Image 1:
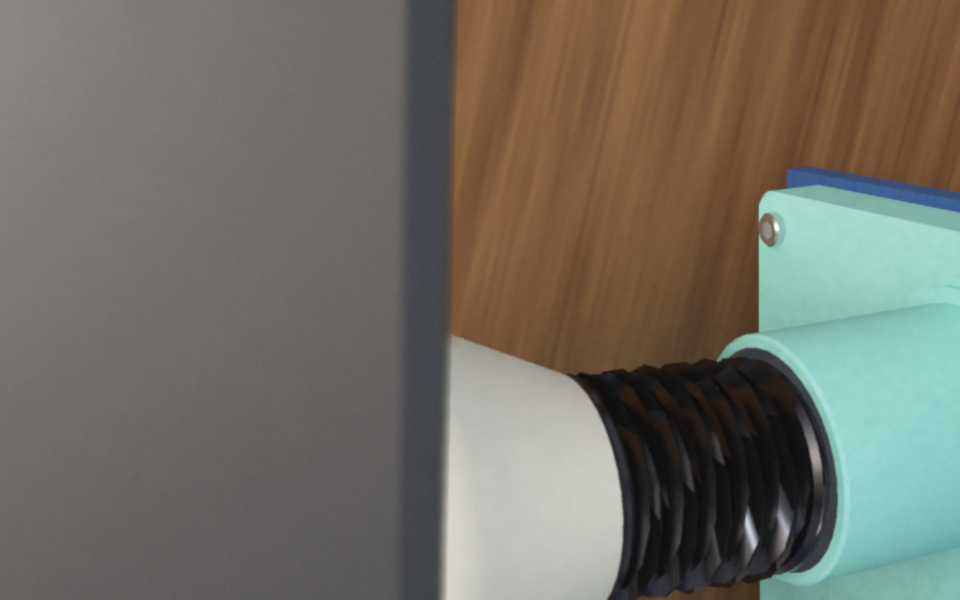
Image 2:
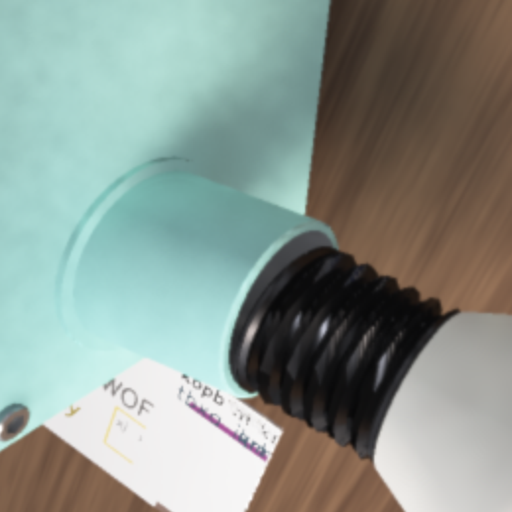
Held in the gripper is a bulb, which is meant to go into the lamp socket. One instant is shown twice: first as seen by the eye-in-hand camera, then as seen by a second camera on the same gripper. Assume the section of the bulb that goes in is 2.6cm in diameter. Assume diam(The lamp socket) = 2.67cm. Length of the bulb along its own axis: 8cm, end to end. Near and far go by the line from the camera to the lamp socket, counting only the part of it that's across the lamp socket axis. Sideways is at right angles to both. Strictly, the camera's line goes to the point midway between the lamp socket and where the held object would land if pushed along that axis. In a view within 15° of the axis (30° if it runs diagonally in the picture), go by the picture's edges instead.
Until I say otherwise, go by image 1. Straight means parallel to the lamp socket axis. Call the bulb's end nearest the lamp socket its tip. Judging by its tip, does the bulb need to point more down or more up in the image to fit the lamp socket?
up
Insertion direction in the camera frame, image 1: [0.94, -0.14, 0.31]

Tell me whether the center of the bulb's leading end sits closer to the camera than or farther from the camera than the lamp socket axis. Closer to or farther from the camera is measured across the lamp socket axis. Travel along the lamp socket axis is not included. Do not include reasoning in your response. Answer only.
Closer

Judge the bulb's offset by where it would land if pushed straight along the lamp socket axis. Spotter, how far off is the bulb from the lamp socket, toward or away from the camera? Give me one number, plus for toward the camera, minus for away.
+1 mm
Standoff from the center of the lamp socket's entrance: 1 mm
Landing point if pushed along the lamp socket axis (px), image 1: (773, 462)
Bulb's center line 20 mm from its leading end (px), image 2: (393, 372)
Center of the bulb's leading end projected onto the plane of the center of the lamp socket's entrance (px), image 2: (282, 311)
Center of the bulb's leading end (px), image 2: (289, 314)
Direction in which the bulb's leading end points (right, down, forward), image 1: [0.92, -0.06, 0.38]
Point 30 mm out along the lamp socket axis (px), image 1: (531, 508)
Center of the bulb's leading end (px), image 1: (763, 464)
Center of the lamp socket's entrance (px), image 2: (286, 308)

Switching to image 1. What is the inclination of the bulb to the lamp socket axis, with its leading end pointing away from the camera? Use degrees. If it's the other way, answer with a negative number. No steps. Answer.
5.0

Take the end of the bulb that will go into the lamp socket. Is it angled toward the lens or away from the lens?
Away from the lens

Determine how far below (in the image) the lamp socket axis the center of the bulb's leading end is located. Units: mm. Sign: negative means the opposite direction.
1

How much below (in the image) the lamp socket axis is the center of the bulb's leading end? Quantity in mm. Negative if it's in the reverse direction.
1
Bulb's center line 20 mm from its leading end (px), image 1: (611, 485)
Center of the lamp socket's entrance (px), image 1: (767, 459)

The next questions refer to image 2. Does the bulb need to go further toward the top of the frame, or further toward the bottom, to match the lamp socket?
Further toward the top
